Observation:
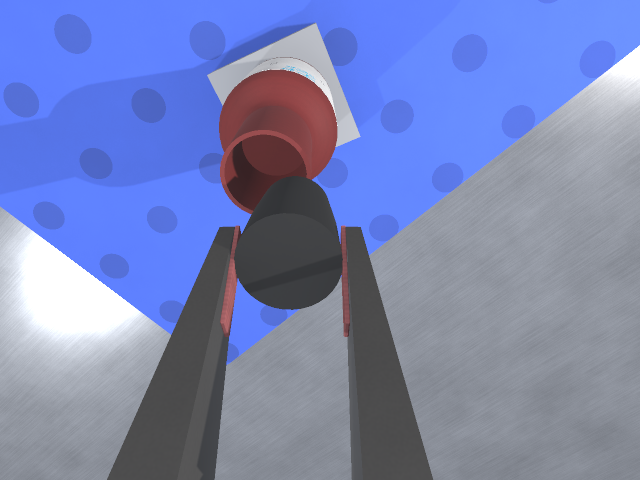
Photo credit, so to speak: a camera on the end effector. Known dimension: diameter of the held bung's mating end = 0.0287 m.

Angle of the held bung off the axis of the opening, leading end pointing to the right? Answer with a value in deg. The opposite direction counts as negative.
1
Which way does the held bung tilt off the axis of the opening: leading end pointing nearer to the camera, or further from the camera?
Further
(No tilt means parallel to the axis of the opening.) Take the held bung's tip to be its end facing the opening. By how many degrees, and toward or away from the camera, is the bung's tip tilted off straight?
2 degrees, away from the camera.
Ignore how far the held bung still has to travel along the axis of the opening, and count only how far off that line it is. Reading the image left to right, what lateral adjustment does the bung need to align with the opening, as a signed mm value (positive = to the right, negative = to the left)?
-13 mm
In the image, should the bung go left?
Yes
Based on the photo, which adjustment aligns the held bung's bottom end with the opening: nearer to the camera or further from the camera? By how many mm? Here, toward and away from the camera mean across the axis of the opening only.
Nearer, 10 mm
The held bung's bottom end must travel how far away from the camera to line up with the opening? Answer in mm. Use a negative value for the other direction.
-10
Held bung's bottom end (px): (295, 208)
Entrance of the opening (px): (265, 175)
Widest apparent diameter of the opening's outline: 83 px
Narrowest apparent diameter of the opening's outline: 77 px
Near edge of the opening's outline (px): (272, 135)
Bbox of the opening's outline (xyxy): [224, 134, 306, 213]
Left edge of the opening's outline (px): (224, 167)
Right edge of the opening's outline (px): (305, 183)
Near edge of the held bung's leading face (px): (302, 176)
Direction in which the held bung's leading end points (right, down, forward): [0.00, -0.42, 0.91]
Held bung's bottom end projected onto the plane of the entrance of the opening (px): (295, 208)
